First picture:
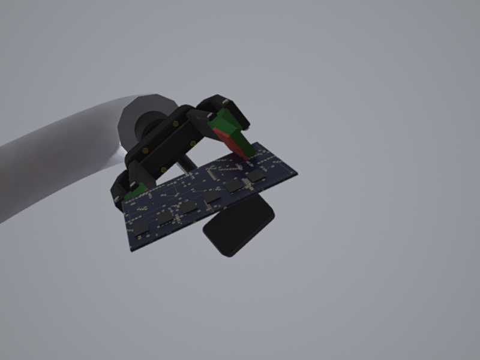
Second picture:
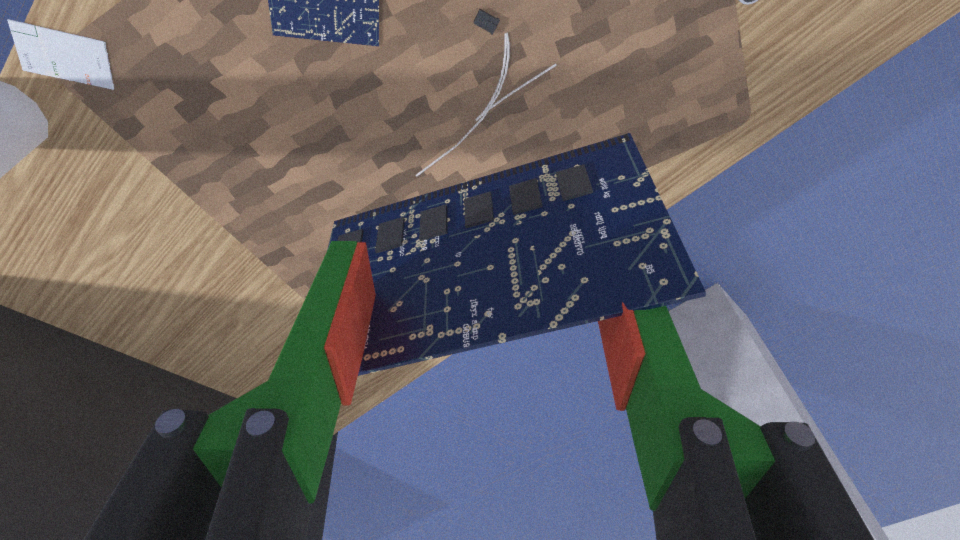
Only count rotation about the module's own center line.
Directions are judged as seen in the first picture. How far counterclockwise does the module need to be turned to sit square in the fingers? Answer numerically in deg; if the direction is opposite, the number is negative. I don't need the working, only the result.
18
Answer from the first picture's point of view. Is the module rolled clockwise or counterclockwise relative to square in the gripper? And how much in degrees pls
clockwise, 18°
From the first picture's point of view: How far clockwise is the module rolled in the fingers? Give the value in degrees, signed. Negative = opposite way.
18
